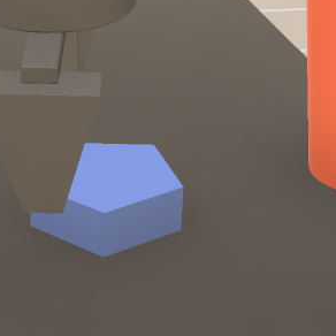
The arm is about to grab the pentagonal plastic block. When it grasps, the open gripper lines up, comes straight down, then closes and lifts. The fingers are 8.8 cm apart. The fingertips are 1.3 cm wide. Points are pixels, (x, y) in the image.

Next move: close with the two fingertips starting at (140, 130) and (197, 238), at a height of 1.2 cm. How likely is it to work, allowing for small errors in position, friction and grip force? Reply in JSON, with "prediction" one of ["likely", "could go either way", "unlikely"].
{"prediction": "likely"}
